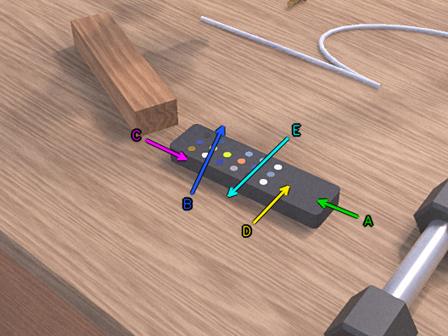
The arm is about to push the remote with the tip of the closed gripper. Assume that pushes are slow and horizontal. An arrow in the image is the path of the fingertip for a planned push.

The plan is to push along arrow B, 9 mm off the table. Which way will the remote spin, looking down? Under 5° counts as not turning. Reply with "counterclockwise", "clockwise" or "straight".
clockwise
